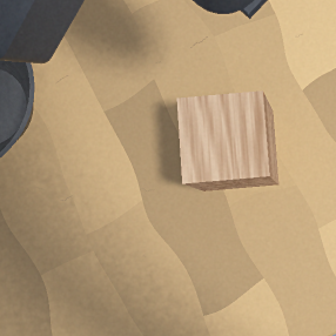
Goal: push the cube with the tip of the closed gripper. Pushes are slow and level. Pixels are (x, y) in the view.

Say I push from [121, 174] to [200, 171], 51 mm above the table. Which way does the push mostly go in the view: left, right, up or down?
right

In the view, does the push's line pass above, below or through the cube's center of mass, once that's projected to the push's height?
Below it

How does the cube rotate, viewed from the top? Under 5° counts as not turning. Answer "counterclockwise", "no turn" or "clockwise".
counterclockwise
